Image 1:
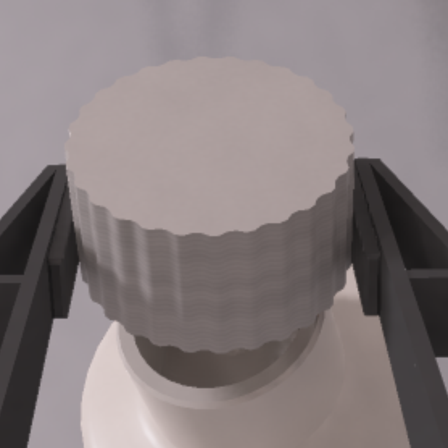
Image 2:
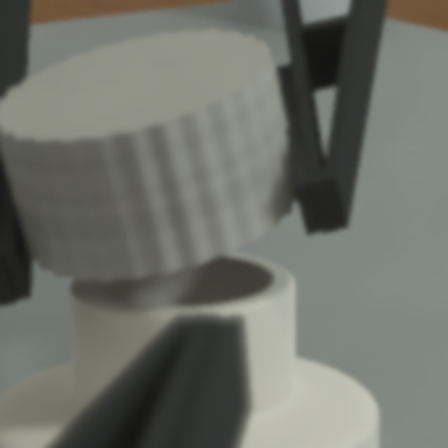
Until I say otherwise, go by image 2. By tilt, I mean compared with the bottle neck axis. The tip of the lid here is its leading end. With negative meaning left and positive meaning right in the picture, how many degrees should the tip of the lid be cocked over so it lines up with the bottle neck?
-13°
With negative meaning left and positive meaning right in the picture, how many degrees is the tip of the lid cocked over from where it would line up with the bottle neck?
13°
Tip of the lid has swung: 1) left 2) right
2
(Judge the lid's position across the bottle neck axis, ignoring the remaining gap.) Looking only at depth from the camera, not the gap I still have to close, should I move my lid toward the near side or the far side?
Toward the far side.
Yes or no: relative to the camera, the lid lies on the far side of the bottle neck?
No
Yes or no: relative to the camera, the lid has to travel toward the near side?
No
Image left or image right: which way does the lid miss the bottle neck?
Image left
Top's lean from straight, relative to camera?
8° toward the camera.
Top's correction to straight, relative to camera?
8° away from the camera.
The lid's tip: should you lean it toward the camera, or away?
toward
